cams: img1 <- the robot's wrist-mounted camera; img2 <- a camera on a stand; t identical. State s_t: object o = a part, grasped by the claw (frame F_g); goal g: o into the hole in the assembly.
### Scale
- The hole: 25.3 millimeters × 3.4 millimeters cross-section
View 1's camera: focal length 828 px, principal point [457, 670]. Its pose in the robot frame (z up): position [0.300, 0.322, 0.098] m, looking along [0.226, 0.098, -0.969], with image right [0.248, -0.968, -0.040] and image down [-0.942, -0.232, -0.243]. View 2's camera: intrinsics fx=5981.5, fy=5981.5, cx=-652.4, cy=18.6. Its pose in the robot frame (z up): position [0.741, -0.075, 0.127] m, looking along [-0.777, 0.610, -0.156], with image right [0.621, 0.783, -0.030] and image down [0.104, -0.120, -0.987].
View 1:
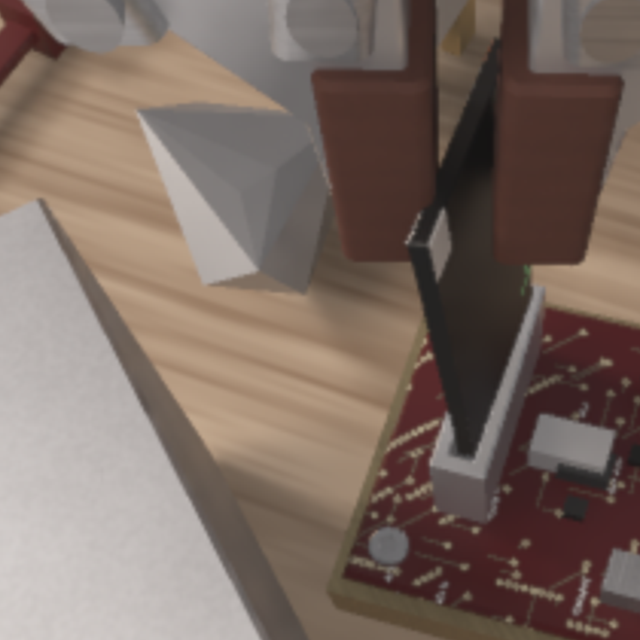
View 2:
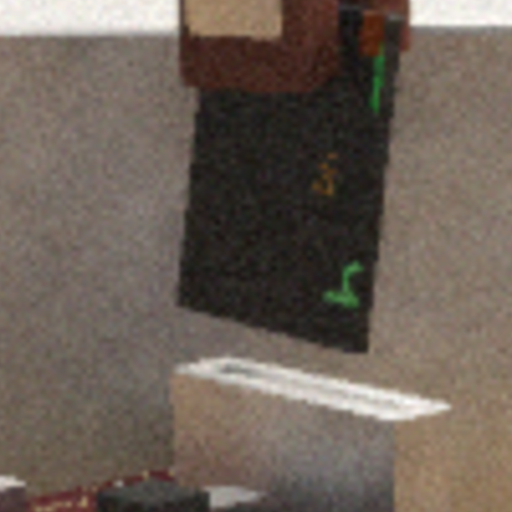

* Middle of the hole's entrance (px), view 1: [489, 372]
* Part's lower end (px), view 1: [496, 373]
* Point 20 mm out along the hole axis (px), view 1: [488, 261]
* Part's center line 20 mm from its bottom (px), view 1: [478, 245]
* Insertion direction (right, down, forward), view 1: [0.04, 0.24, 0.97]
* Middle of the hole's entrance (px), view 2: [309, 384]
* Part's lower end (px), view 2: [269, 330]
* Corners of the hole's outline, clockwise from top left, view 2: [202, 366], [227, 361], [420, 403], [394, 409]
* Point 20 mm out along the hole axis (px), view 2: [308, 177]
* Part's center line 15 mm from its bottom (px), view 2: [286, 174]
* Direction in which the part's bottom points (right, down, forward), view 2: [-0.09, 0.99, 0.12]
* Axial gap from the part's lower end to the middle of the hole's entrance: 5.1 mm
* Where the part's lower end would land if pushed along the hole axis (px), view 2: [270, 382]
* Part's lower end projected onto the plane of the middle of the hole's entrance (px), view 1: [496, 396]
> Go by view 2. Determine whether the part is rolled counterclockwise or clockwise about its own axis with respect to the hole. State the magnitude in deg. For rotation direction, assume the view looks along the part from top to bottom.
Clockwise, 1°
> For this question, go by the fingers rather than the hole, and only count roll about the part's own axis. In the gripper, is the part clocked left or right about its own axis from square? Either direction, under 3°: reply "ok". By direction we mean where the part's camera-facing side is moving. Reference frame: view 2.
Left
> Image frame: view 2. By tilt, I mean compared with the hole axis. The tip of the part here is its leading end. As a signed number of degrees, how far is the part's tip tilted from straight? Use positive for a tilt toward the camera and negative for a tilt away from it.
+3°
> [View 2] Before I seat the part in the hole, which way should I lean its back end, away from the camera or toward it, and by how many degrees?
Toward the camera, by 3 degrees.
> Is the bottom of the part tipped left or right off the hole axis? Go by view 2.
Left
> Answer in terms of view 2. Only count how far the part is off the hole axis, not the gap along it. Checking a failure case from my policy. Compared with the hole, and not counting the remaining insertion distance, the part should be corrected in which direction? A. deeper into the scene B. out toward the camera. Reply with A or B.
B
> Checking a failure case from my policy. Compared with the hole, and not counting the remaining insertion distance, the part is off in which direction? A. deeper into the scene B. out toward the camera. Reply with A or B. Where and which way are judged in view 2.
A
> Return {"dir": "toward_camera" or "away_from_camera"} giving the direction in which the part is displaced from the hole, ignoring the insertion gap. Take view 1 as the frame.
{"dir": "toward_camera"}
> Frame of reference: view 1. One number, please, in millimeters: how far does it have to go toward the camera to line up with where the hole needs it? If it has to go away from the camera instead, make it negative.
-3.6 mm
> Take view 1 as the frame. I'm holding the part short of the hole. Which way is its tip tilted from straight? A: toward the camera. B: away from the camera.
A
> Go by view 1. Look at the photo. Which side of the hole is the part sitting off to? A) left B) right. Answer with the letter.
B
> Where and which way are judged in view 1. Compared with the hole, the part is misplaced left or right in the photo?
Right
